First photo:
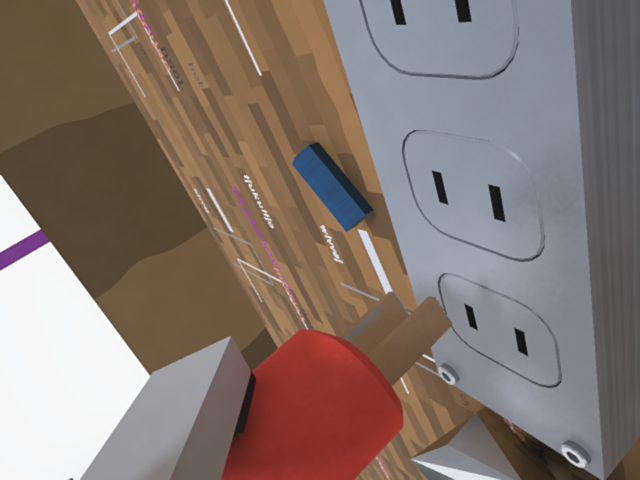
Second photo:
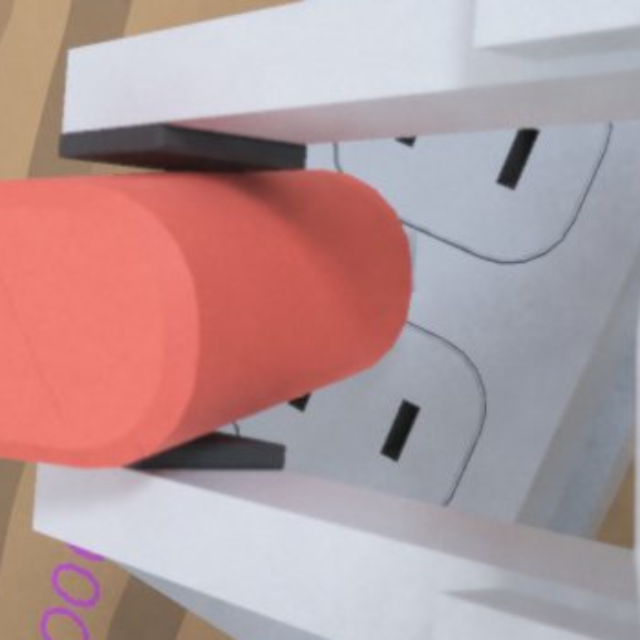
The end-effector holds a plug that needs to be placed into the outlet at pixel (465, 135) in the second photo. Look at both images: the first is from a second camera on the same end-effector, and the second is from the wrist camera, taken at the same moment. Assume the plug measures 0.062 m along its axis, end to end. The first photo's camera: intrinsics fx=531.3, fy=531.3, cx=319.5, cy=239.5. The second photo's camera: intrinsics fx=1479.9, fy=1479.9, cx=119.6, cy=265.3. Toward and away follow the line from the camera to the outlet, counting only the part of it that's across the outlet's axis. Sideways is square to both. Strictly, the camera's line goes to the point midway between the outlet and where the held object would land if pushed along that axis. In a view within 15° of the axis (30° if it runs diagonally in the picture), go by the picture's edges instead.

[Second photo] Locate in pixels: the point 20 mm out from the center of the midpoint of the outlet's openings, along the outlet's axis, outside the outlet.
[403, 126]
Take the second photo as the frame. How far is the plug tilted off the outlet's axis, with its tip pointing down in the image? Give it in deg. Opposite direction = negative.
-3
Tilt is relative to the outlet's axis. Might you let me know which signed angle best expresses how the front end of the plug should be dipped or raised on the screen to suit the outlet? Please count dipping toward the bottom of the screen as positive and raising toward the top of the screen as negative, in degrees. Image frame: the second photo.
+3°
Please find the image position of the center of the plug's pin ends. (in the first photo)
[420, 305]
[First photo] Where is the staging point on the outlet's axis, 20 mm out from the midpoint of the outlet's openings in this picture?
[386, 258]
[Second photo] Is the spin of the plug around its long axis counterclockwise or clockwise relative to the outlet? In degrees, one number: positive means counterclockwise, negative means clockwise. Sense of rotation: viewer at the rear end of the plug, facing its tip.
21
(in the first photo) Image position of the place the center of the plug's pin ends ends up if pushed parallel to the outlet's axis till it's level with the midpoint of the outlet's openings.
[474, 258]
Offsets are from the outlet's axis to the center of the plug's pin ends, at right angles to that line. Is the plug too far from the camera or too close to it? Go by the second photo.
Too far from the camera, by 6.6 mm.
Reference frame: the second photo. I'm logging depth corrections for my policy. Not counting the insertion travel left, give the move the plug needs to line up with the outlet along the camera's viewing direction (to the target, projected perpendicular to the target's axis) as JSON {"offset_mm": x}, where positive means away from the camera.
{"offset_mm": -6.6}
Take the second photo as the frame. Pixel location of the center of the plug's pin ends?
[352, 257]
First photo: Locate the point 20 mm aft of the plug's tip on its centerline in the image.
[342, 380]
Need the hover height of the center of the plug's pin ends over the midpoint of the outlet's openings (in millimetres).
15.4
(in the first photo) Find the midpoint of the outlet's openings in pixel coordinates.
[467, 195]
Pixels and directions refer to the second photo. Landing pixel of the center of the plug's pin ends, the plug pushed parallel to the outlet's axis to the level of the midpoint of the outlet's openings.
[403, 254]
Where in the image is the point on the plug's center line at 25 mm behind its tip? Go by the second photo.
[250, 278]
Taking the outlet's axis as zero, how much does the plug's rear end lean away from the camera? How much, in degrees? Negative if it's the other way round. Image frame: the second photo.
0
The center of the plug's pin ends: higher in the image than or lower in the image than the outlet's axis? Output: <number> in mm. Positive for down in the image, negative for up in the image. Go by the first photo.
9.8
